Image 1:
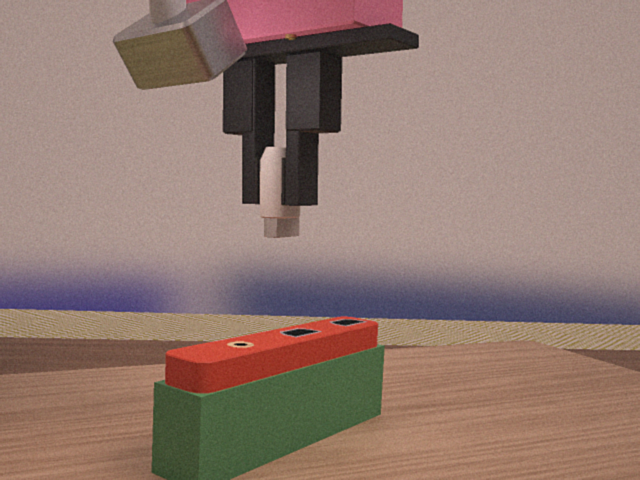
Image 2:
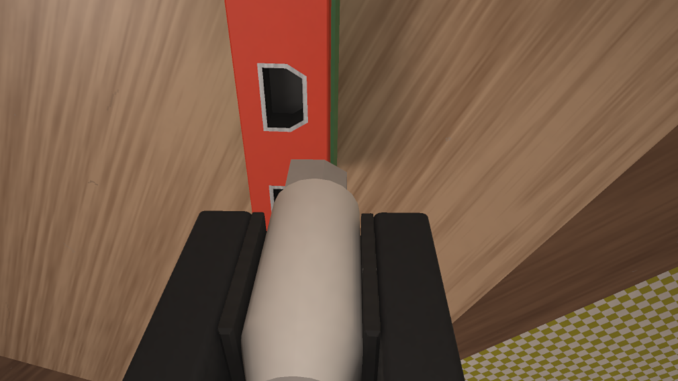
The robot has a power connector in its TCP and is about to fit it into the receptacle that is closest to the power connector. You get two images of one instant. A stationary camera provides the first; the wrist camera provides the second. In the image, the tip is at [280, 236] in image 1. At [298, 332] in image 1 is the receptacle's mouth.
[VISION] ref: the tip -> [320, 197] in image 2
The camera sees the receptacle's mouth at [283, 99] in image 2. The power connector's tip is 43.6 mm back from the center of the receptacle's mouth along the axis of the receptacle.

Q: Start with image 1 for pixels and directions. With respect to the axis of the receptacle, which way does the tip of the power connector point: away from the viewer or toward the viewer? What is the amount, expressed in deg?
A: 1° away
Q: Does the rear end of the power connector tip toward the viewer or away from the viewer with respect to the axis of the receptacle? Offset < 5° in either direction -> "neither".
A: neither
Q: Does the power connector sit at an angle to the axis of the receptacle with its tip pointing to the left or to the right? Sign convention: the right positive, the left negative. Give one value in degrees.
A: 2
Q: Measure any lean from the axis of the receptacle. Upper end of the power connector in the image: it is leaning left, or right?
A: left
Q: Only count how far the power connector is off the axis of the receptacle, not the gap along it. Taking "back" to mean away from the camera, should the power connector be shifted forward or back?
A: forward
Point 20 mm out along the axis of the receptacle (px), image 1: [300, 289]
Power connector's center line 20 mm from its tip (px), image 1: [280, 193]
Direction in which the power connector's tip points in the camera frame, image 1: [-0.02, 0.99, 0.10]
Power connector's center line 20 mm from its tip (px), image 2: [312, 276]
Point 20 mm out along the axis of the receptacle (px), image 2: [271, 137]
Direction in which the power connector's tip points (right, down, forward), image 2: [0.02, -0.57, 0.82]
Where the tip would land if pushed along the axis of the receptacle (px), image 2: [332, 96]
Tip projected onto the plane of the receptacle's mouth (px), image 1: [276, 328]
